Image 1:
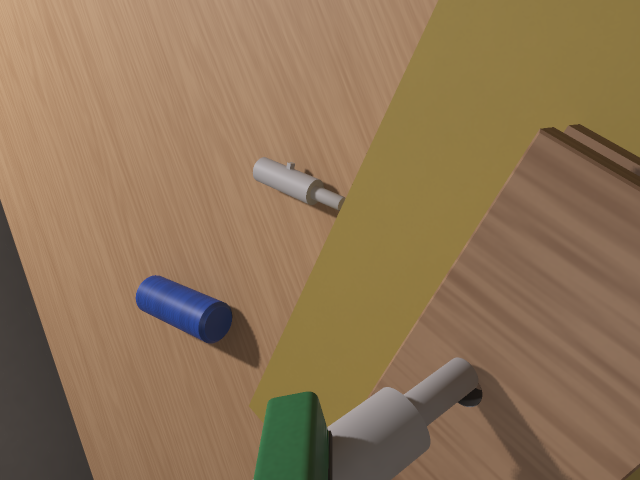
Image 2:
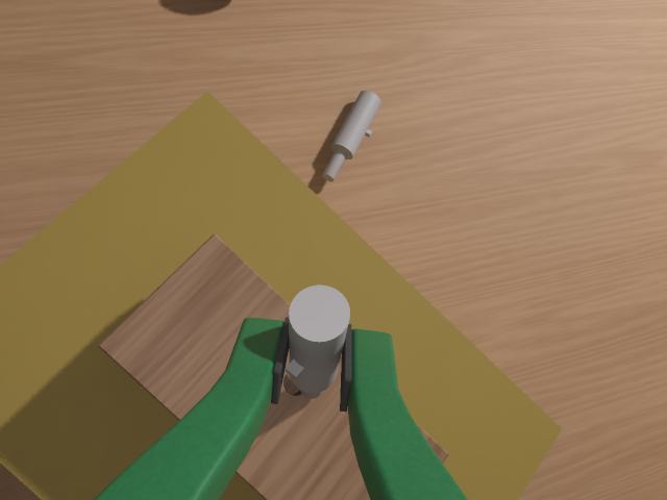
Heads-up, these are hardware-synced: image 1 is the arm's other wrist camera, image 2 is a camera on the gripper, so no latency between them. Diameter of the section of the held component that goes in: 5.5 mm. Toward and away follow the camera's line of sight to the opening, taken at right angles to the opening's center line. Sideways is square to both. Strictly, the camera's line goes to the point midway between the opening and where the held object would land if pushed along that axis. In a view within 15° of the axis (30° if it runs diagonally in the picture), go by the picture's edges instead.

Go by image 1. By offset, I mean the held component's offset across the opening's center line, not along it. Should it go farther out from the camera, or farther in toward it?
Farther out from the camera, 3.1 mm.

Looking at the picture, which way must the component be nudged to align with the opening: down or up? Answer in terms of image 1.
Down

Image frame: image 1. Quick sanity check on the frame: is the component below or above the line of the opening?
Above

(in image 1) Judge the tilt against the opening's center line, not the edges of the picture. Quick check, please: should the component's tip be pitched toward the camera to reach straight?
No

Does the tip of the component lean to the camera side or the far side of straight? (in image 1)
It leans to the camera side, by 20.6°.
